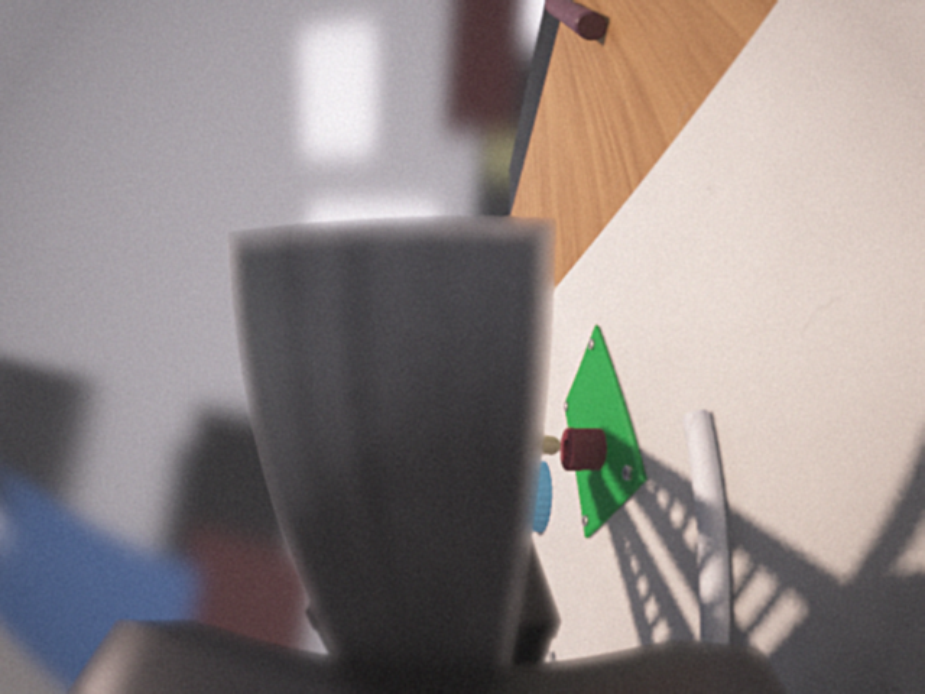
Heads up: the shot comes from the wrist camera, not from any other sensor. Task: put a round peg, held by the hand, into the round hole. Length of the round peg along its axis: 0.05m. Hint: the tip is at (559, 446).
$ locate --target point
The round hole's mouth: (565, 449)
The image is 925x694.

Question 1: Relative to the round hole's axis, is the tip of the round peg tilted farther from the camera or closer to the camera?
farther
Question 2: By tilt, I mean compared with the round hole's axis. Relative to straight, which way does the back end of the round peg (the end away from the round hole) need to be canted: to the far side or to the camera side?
Far side
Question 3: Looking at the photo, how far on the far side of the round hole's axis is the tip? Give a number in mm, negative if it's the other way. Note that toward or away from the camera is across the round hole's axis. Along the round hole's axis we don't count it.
-2.5
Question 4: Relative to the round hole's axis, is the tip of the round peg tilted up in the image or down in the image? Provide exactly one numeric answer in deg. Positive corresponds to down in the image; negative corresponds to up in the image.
5
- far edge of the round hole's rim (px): (562, 449)
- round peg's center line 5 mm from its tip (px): (546, 444)
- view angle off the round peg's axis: 61°
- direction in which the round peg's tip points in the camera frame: [0.96, 0.20, 0.20]
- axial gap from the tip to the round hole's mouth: 3.0 mm
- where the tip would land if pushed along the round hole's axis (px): (568, 446)
